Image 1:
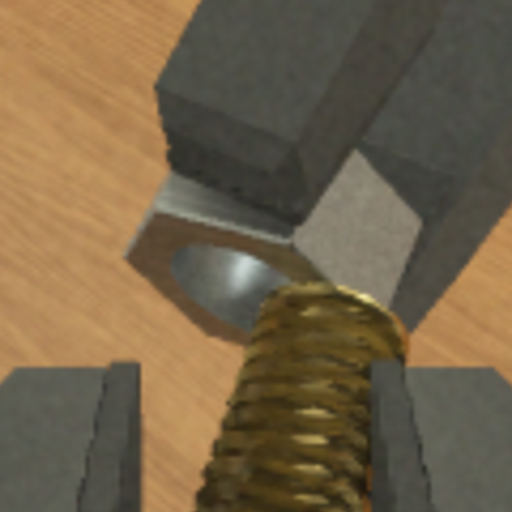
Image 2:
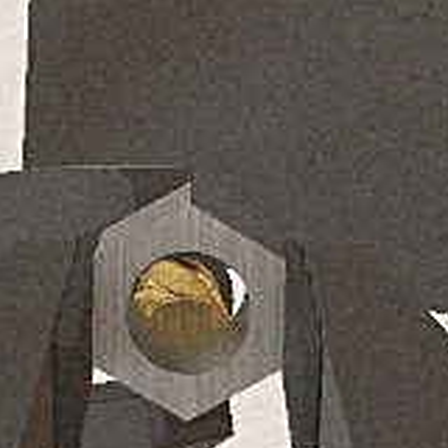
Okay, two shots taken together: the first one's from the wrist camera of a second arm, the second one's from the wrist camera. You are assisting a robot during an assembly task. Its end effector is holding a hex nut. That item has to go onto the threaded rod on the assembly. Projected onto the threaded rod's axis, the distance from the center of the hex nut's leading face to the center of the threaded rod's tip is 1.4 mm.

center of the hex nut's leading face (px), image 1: (244, 294)
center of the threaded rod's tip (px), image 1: (336, 324)
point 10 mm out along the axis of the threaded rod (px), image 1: (368, 218)
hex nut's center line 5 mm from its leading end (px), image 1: (268, 241)
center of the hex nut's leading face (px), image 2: (189, 279)
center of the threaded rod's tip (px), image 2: (185, 348)
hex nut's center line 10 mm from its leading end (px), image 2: (188, 312)
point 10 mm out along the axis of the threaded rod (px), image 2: (189, 377)
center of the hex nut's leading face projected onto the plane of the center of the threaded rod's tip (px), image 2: (188, 277)
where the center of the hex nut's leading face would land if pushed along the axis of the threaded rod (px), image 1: (238, 308)
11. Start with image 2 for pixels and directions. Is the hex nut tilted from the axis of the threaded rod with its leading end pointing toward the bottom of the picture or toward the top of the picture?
up
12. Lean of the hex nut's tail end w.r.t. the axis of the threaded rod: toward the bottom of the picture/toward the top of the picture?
down
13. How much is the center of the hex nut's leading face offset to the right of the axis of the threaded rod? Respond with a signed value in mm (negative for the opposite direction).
0.4
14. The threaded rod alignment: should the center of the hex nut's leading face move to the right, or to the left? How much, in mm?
left, 0.4 mm
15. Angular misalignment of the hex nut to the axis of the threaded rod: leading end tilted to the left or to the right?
right
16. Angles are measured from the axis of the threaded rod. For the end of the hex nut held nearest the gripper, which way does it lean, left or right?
left
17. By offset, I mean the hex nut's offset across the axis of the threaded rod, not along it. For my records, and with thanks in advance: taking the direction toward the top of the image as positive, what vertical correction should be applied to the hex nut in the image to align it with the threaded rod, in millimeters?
-7.9 mm
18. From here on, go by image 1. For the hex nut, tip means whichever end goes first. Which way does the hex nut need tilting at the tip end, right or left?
Right
